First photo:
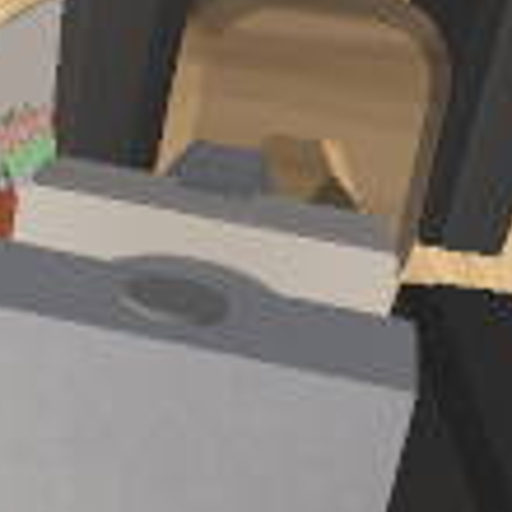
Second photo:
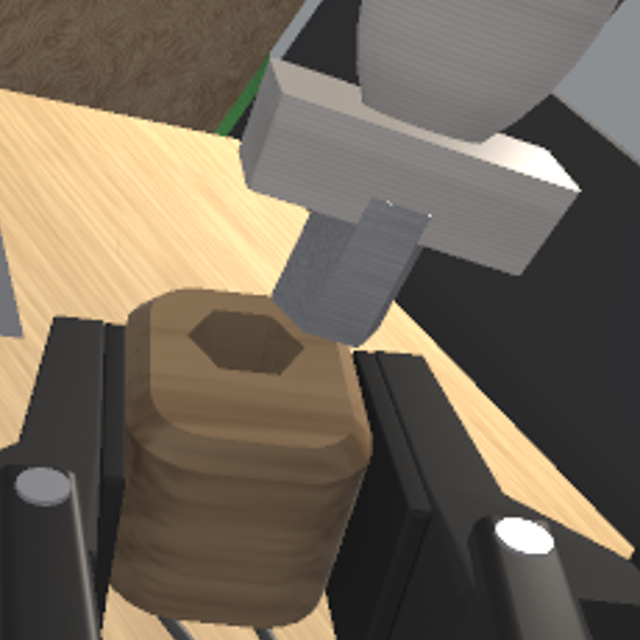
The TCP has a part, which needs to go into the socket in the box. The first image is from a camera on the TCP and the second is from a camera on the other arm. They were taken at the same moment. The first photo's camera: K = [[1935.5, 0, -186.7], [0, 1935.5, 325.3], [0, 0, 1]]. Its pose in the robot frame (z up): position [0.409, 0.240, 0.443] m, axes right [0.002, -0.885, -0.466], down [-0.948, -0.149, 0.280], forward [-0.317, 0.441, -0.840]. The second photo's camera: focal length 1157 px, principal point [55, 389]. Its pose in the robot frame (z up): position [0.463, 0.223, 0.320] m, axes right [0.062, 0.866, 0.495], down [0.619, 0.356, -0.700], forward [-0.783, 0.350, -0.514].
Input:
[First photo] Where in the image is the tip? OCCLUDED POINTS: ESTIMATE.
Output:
[217, 199]
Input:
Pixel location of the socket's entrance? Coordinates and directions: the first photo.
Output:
[291, 196]
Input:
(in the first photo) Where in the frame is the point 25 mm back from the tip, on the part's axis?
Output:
[190, 294]
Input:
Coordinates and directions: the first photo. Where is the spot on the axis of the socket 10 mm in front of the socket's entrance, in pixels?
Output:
[311, 225]
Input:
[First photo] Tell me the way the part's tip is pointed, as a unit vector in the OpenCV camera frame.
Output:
[0.27, -0.36, 0.89]
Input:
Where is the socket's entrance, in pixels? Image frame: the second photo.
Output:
[246, 341]
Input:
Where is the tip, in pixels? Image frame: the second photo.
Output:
[323, 315]
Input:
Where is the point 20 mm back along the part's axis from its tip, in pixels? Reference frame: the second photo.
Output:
[412, 142]
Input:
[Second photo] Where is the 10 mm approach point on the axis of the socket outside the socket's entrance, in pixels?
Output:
[264, 260]
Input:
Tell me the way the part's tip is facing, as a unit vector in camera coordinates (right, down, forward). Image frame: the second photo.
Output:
[-0.30, 0.79, 0.53]
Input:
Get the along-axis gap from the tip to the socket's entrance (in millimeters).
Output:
4.1
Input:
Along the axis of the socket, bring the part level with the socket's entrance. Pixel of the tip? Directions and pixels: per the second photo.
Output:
[314, 347]
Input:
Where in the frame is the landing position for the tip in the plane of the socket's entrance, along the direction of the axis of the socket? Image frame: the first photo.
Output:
[211, 187]
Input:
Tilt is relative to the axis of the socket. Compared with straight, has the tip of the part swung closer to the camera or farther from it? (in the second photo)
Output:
closer
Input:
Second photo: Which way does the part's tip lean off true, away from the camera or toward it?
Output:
Toward
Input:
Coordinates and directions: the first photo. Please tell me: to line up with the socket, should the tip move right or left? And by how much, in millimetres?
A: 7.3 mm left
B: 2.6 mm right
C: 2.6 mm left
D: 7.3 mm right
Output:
D
